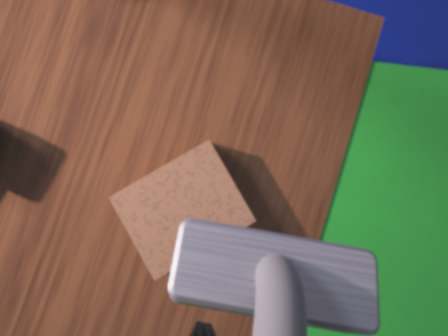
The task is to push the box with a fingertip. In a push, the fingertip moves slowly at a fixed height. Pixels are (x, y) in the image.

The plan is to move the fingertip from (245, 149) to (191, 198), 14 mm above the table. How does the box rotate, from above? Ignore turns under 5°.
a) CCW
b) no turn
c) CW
b
